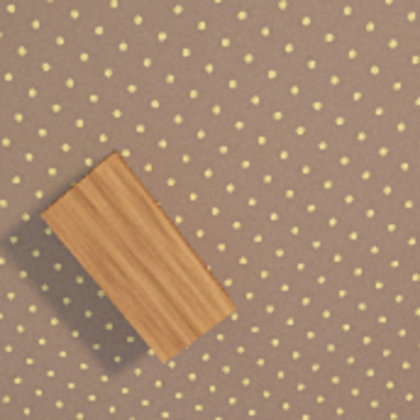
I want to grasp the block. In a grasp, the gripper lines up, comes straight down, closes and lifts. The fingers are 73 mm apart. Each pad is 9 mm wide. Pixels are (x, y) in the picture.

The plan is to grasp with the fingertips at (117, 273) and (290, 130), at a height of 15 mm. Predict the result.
A finger hits the block on the way in.
